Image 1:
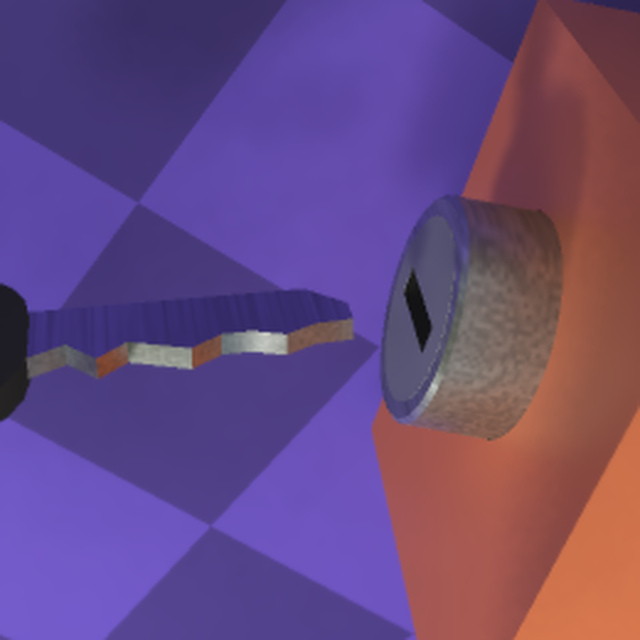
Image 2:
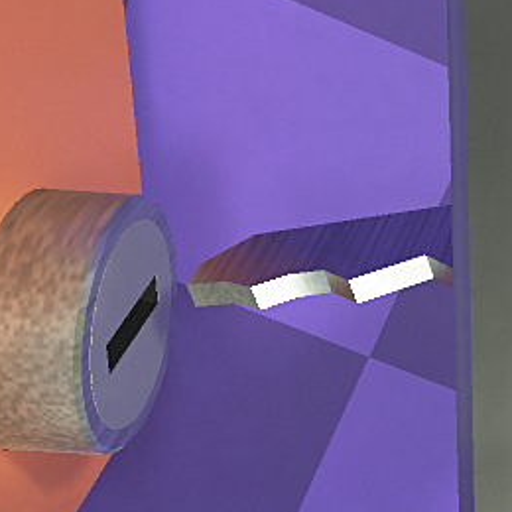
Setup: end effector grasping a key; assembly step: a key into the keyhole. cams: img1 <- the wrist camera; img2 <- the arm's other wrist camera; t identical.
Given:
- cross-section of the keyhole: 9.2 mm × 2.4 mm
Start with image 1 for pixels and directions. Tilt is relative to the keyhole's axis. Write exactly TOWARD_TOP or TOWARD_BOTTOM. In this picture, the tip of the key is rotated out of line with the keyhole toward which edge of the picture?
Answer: TOWARD_TOP

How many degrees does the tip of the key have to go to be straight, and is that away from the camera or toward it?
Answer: 4.4°, away from the camera

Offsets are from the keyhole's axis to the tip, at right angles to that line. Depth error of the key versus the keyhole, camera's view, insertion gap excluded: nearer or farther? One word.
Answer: farther

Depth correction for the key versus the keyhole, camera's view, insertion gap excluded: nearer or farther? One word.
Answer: nearer

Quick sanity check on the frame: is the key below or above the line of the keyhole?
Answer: Below

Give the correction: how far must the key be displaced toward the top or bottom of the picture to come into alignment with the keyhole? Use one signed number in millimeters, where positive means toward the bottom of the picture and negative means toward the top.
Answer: -2 mm

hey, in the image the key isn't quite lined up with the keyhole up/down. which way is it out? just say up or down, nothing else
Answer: down
